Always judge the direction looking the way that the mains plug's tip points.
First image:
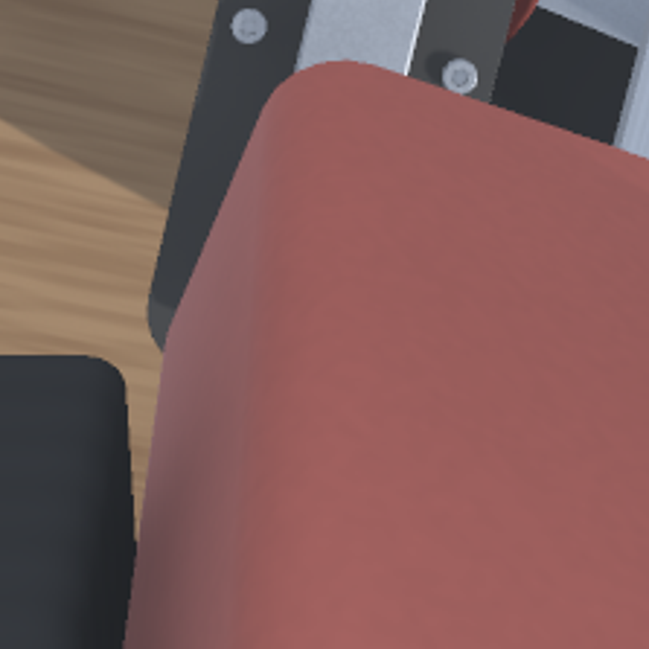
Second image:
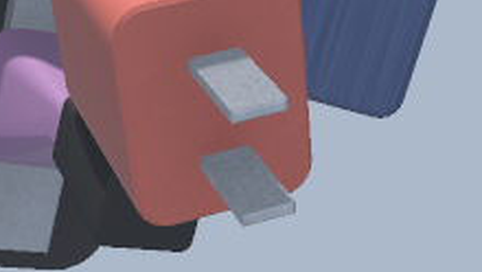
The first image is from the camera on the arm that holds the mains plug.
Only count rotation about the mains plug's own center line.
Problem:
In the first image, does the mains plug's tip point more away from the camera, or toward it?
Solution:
away
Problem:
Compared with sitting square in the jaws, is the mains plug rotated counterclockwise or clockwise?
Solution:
clockwise
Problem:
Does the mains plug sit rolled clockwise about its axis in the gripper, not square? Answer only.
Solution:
yes
